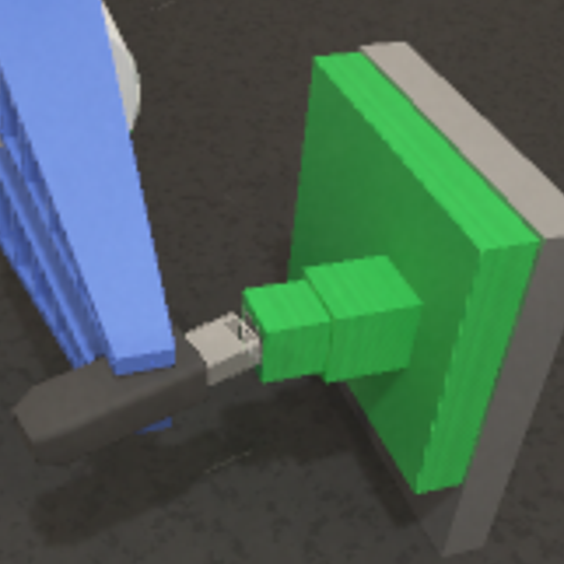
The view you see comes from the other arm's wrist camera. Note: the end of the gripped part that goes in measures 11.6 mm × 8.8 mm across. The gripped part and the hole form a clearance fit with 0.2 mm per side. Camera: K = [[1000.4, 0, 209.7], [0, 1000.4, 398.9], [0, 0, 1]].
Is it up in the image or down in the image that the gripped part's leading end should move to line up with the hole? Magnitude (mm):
0 mm

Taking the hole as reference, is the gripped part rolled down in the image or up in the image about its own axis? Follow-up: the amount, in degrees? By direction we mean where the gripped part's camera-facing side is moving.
Hard to tell from this view: somewhere between 18° up and 15° down. I'd look again from closer, or from another side.

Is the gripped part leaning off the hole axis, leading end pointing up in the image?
yes

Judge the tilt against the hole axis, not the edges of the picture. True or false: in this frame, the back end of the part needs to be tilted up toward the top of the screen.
True

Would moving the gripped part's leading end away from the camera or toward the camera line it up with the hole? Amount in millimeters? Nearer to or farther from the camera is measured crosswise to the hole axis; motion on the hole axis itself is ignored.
Can't tell exactly from this view: somewhere between 0 mm and 12 mm away. A closer look or another angle would help.

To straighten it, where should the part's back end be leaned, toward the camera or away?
It should be leaned away from the camera.

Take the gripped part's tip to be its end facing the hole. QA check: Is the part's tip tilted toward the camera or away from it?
The tip is tilted 6° away from the camera.
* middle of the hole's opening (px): [252, 336]
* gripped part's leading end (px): [248, 337]
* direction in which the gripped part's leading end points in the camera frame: [0.86, -0.40, 0.32]
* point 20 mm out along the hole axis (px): [171, 351]
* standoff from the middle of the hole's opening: 3 mm
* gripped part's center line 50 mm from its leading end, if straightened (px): [34, 375]
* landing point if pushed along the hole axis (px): [259, 335]
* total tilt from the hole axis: 14°
